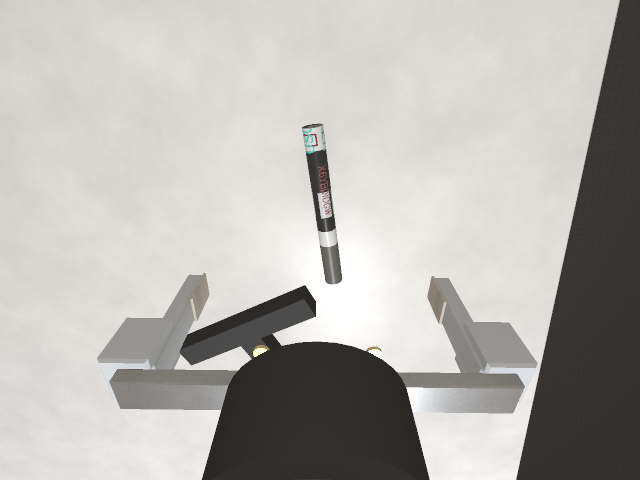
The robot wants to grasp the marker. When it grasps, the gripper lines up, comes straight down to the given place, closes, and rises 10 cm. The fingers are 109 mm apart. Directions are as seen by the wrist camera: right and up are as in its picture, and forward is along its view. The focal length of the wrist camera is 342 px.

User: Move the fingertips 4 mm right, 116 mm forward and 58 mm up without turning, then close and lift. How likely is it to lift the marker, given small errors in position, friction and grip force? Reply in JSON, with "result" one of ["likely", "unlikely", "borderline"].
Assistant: {"result": "likely"}

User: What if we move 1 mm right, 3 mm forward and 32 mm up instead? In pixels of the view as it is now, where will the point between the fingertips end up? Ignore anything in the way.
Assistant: [320, 220]

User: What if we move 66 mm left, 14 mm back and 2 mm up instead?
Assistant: [170, 285]

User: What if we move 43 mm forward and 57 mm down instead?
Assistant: [318, 368]

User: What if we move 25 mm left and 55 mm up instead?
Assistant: [268, 173]

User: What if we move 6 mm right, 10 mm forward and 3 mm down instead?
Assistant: [330, 289]

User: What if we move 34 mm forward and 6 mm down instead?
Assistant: [318, 288]

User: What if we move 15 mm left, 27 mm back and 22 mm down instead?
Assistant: [282, 346]

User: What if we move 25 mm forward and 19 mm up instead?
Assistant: [318, 246]
